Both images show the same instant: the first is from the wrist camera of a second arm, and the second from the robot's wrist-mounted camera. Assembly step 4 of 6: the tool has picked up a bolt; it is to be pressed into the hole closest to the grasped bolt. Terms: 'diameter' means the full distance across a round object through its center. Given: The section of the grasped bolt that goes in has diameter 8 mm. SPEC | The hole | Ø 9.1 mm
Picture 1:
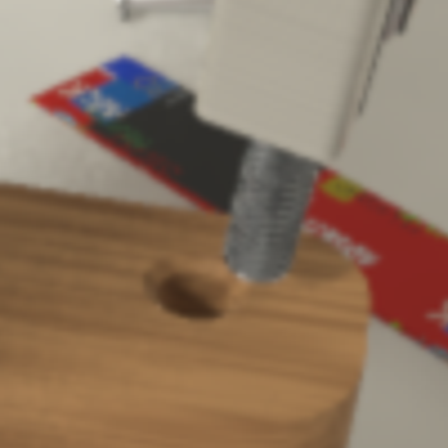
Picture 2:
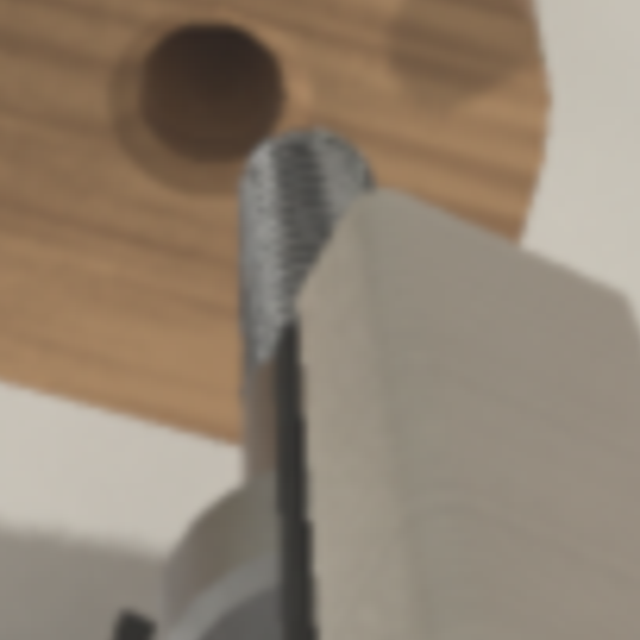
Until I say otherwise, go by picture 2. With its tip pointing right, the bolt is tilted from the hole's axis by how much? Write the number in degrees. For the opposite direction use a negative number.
-4
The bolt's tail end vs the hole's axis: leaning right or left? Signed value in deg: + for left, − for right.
-4
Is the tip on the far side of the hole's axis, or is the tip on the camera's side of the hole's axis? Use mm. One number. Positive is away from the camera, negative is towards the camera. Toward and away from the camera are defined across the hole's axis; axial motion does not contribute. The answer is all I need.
1.8
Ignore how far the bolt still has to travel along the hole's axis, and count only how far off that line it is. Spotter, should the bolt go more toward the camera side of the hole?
Yes
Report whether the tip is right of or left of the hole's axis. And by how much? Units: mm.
Right, 6.3 mm
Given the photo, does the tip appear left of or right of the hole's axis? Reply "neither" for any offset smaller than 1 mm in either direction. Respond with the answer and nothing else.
Right
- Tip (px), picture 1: (256, 261)
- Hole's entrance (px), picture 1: (196, 285)
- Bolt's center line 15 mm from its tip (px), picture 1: (283, 157)
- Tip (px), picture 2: (307, 187)
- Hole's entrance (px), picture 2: (209, 102)
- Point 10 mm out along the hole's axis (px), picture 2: (196, 177)
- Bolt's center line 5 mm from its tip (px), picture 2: (310, 235)
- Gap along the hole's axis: 5.5 mm
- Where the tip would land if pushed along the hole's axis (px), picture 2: (310, 145)
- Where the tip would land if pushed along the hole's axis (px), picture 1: (251, 299)
